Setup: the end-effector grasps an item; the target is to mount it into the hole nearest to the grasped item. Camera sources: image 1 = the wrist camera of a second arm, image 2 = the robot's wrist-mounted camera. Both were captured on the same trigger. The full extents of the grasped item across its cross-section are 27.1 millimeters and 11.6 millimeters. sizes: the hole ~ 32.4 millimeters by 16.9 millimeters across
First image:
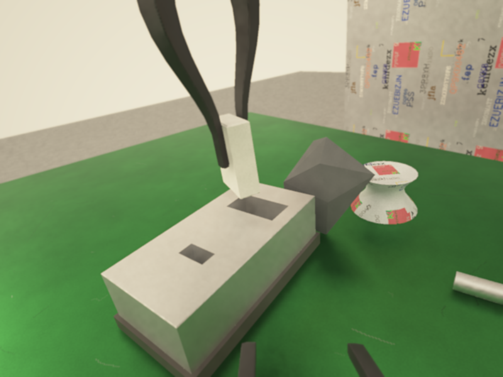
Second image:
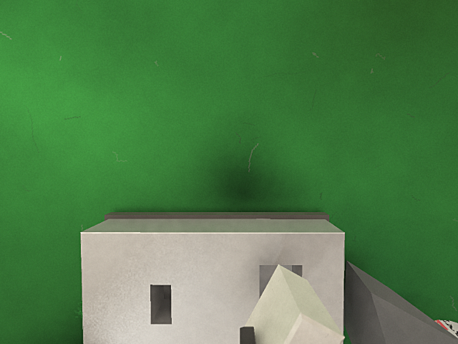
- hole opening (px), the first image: (256, 206)
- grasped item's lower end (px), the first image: (241, 187)
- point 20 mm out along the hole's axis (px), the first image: (253, 174)
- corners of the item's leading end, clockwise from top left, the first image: (225, 183), (240, 178), (258, 193), (241, 199)
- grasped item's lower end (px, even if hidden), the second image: (274, 304)
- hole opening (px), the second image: (280, 305)
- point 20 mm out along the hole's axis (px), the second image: (289, 334)
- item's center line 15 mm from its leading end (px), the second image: (280, 326)
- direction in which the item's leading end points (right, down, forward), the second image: [0.03, 0.01, 1.00]
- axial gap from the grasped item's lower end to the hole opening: 12 mm
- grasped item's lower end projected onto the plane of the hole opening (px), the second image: (270, 289)
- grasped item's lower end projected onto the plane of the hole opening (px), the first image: (243, 206)
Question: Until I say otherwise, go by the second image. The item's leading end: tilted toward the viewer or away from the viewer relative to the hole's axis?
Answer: away
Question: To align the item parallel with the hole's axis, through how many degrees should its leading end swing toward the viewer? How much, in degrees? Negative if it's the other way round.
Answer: 2.7
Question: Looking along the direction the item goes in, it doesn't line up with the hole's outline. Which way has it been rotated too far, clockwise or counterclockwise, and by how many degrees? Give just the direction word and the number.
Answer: clockwise 28.8
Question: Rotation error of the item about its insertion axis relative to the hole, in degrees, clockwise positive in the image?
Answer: +28.8
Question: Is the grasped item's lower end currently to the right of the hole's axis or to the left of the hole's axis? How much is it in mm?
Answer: 2 mm left
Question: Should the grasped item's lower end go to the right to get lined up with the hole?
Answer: yes
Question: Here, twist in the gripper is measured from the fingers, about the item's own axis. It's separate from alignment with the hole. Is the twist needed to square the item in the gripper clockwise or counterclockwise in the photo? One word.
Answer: counterclockwise
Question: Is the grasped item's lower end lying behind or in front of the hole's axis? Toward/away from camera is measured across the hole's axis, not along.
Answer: in front
